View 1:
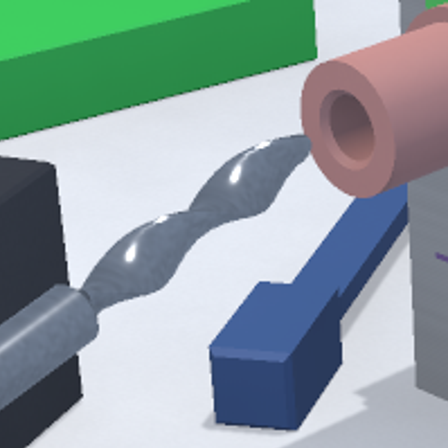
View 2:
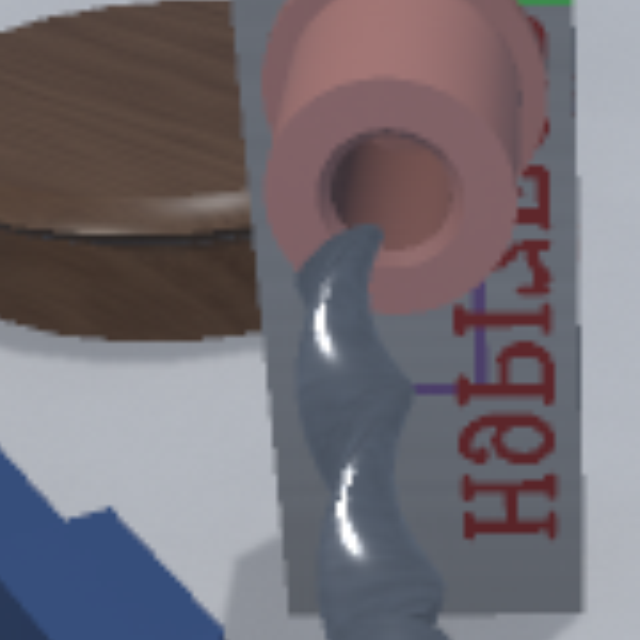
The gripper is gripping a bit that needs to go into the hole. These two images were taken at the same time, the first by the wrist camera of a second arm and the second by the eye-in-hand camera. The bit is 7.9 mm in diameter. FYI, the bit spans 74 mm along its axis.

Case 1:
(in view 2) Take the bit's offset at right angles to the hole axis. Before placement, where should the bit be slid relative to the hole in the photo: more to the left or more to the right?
It should be slid more to the right.
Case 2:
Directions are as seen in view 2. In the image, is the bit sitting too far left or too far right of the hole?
Left
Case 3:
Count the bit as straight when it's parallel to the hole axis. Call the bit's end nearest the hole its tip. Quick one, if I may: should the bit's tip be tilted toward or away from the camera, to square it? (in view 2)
Away
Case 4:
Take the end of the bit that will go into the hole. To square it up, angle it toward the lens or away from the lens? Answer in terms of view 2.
Away from the lens
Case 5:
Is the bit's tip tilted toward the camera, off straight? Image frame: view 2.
Yes.
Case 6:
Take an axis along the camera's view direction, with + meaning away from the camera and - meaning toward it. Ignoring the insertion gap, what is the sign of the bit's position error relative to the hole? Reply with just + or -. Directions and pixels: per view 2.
+
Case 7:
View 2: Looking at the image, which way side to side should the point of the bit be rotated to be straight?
Right
